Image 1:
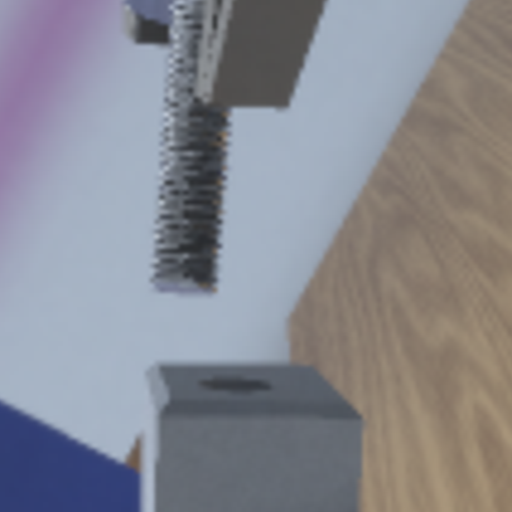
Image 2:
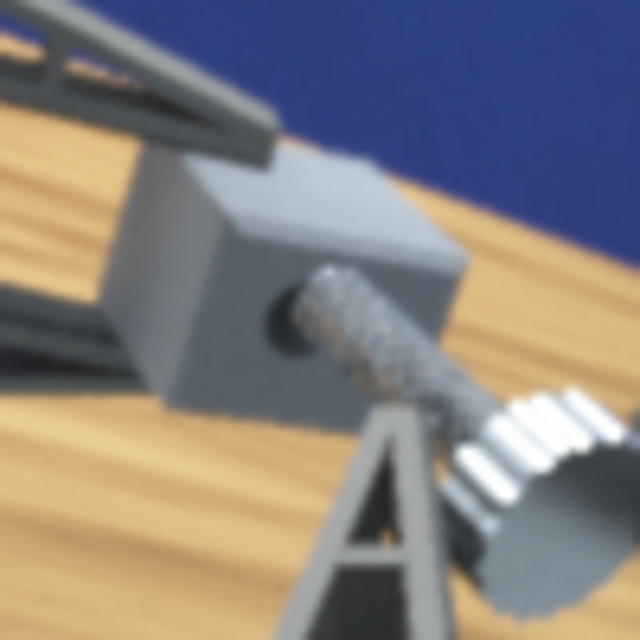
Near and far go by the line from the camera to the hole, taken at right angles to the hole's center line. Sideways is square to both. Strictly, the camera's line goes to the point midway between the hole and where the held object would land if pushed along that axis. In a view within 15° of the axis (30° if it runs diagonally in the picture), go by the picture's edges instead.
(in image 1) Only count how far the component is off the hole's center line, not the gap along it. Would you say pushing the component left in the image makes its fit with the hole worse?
Yes
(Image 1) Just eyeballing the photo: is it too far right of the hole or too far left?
It's too far left.
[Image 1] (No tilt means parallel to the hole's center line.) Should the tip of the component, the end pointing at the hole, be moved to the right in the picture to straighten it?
Yes
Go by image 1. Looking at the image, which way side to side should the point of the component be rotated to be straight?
Right
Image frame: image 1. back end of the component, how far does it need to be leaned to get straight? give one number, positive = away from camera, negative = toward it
-13°
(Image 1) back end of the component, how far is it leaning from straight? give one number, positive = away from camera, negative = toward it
+13°
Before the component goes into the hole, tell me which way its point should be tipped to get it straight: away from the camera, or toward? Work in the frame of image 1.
Away
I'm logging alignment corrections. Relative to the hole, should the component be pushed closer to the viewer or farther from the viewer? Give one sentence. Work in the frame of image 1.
It should be pushed farther from the viewer.
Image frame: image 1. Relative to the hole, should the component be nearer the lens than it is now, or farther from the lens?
Farther
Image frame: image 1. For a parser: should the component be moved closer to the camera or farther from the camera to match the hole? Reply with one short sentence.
It should be moved farther from the camera.
